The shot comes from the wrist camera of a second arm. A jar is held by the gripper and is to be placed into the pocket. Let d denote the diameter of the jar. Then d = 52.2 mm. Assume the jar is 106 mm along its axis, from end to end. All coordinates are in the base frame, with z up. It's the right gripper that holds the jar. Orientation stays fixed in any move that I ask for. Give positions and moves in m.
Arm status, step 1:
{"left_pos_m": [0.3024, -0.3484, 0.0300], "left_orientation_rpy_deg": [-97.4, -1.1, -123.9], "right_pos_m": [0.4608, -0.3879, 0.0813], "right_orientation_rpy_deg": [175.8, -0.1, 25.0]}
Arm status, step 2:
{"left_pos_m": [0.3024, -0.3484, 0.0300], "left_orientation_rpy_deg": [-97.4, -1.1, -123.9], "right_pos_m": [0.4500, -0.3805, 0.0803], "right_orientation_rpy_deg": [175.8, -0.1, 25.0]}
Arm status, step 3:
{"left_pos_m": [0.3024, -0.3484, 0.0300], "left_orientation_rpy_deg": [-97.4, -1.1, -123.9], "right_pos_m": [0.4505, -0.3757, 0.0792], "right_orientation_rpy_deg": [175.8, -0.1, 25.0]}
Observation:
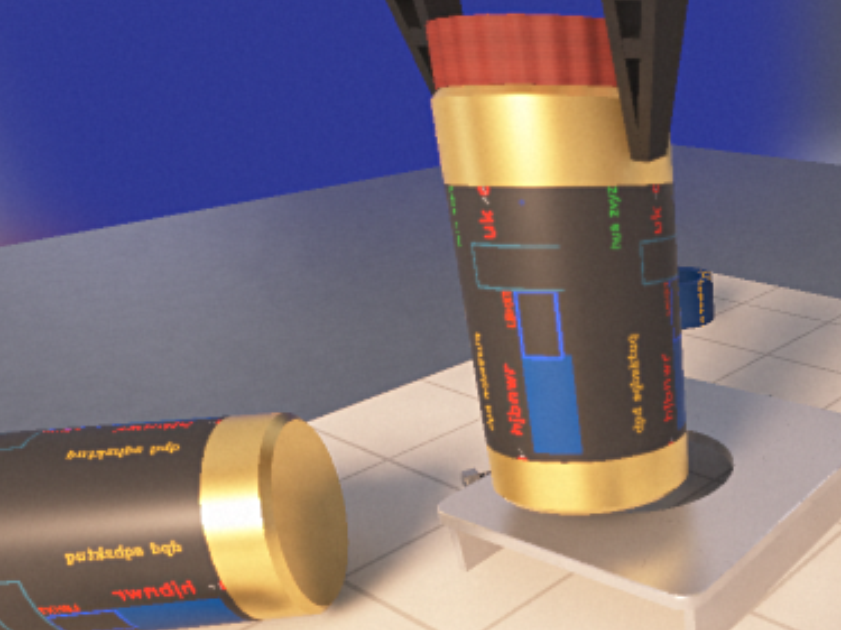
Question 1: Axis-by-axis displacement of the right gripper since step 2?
[0.0005, 0.0048, -0.0011]
